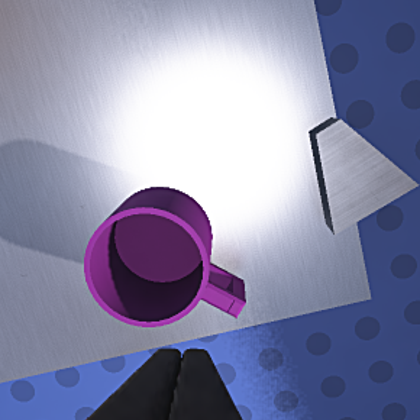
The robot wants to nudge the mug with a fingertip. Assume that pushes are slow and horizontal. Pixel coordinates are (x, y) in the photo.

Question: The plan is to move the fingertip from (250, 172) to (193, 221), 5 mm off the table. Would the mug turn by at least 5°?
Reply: No.
